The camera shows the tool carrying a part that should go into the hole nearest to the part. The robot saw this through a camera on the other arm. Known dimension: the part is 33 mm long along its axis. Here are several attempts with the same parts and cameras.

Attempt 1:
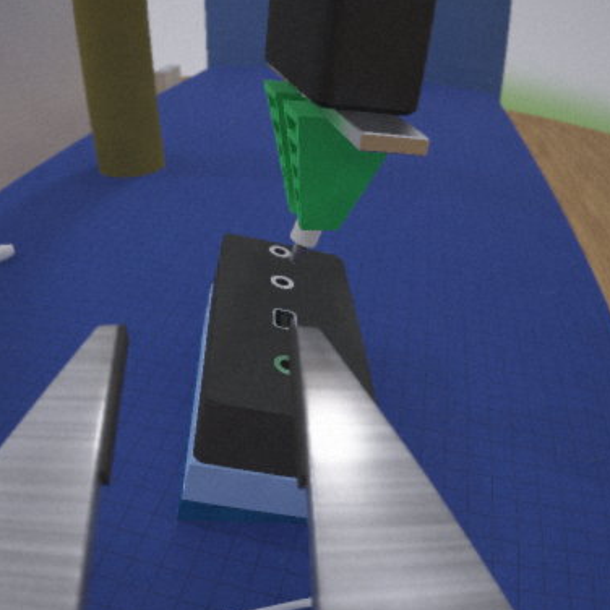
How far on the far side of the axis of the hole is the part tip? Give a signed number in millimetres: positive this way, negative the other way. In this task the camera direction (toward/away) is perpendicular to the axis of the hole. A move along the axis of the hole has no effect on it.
+1.2

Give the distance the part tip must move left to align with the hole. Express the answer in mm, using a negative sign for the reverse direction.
+2.3

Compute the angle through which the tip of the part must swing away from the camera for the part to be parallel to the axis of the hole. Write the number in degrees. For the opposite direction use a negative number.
+3

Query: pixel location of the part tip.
(293, 261)

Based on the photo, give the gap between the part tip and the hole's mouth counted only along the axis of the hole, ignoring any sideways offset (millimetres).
10.7 mm

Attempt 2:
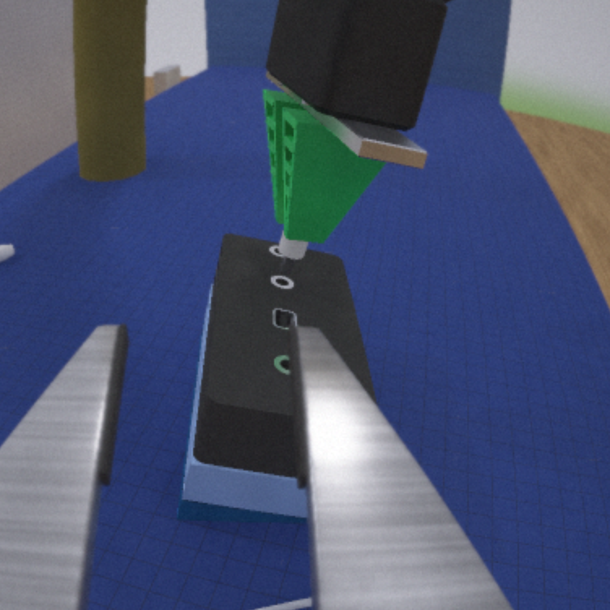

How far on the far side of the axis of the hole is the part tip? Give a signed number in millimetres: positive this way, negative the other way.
+0.1

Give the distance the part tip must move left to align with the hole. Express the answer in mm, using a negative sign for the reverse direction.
-0.2

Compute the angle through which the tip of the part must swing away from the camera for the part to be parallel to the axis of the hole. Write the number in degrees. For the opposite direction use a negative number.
-2

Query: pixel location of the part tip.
(284, 272)

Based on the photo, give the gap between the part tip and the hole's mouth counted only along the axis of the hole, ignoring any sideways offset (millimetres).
4.8 mm

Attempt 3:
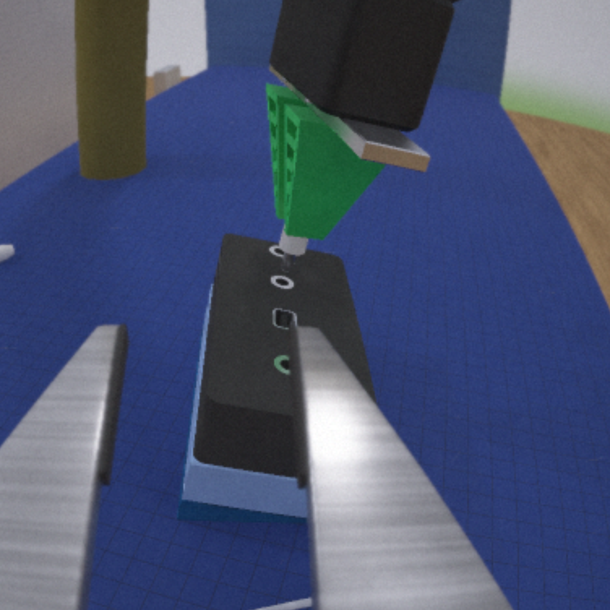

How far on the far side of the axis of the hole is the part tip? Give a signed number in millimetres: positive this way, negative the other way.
0.0

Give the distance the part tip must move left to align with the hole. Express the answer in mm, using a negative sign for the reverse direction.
0.0

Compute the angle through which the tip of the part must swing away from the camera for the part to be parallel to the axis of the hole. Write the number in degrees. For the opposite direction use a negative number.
0

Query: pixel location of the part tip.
(285, 270)

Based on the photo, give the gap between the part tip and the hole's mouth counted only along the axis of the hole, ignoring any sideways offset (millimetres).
6.3 mm
